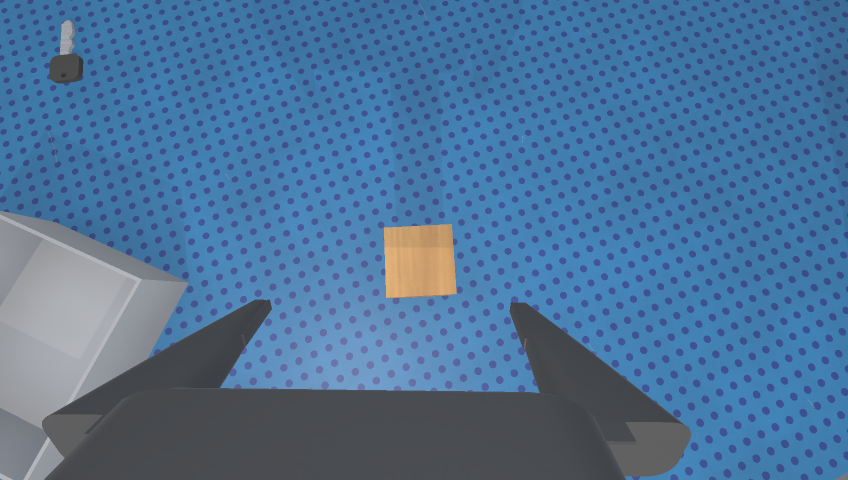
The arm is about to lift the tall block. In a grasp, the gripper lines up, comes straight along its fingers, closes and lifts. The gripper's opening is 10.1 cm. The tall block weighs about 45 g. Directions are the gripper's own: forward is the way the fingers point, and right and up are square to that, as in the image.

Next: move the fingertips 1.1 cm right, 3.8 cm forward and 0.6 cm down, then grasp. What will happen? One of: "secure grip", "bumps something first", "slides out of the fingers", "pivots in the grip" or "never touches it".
secure grip

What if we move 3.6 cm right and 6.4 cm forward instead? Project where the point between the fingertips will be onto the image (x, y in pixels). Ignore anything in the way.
(462, 241)

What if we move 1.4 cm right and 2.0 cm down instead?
(422, 341)

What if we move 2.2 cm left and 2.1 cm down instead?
(343, 342)
